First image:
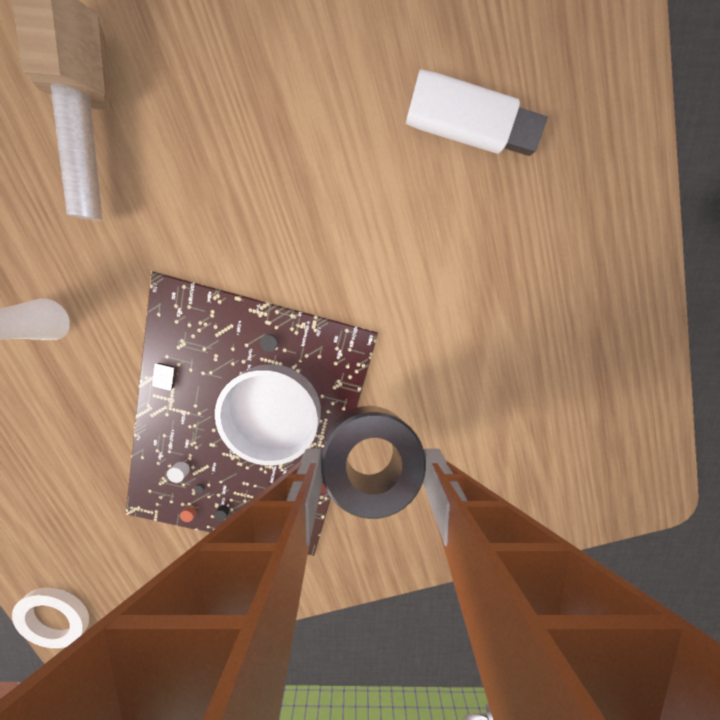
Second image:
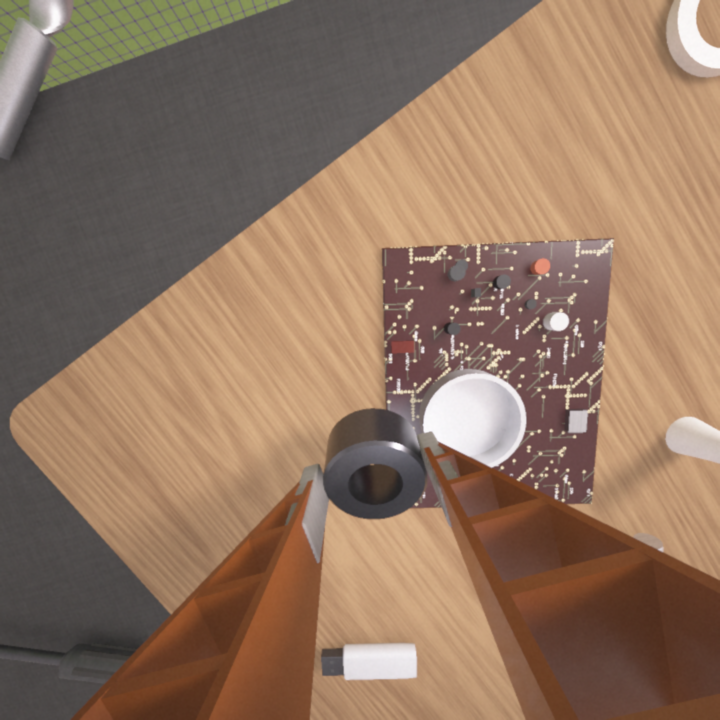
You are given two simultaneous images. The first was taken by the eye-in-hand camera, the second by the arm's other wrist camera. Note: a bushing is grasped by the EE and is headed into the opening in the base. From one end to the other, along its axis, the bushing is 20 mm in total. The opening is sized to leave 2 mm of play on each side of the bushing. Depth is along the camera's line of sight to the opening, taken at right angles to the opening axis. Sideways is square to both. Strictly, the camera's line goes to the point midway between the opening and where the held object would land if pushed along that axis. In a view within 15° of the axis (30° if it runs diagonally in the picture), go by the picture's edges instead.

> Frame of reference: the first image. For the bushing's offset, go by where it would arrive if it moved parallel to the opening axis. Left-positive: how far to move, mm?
45 mm
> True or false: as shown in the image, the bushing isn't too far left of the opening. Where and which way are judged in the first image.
True
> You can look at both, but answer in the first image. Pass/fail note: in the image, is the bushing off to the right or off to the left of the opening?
Off to the right
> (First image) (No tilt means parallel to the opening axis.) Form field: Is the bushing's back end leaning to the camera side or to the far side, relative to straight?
The back end leans 16° to the camera side.
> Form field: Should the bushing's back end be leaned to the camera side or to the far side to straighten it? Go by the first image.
The back end should be leaned 16° to the far side.
